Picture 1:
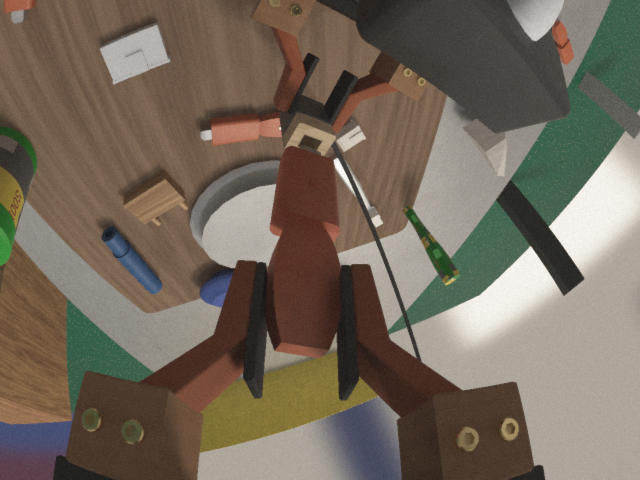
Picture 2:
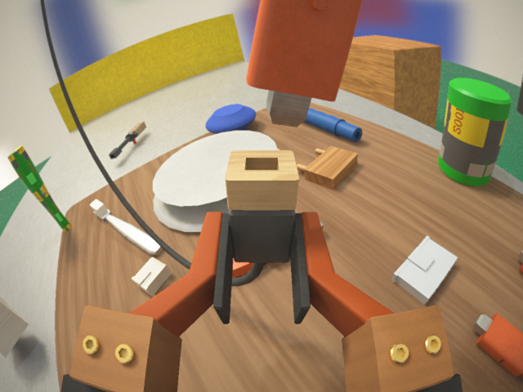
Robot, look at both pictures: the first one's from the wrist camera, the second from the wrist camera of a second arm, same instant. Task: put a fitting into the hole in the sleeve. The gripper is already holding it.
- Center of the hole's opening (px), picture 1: (309, 143)
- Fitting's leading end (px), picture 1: (307, 152)
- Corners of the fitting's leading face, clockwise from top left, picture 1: (302, 145), (316, 150), (312, 158), (298, 154)
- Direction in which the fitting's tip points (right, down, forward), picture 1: [-0.01, -0.73, 0.68]
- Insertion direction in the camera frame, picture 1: [-0.17, -0.78, 0.60]
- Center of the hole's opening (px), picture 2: (261, 163)
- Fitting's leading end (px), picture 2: (282, 122)
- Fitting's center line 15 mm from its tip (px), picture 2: (299, 50)
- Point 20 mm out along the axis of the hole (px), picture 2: (262, 78)
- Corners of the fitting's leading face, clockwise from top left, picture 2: (269, 117), (292, 120), (296, 127), (272, 123)
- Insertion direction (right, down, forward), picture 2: [0.00, 0.80, 0.60]
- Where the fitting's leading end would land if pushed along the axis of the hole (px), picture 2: (280, 170)
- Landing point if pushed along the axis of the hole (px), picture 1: (303, 134)

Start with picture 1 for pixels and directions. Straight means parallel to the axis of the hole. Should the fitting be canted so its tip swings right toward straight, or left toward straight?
Left

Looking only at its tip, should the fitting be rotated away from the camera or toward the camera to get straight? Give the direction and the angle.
Toward the camera, 6°

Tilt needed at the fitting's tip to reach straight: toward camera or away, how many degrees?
Toward, 6°

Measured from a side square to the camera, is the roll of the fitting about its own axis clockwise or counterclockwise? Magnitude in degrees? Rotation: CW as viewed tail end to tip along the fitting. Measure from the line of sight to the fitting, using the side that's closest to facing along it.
Clockwise, 19 deg

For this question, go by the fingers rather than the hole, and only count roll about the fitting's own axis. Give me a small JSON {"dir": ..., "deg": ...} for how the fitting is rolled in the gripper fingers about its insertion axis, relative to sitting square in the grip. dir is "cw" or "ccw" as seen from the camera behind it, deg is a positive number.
{"dir": "cw", "deg": 19}

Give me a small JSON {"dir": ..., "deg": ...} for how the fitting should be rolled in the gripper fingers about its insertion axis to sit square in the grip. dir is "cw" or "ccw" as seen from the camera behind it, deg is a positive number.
{"dir": "ccw", "deg": 19}

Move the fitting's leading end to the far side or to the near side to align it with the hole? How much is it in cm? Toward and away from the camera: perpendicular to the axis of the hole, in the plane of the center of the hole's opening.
Far side, 0.49 cm

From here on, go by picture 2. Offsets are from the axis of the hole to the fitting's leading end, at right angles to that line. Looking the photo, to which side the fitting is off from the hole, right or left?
Right

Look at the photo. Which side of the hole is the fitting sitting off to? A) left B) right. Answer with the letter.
B

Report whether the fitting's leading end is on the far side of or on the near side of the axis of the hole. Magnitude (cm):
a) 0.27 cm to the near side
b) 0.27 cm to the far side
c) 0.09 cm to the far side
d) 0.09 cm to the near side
a

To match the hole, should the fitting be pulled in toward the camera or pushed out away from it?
Pushed out
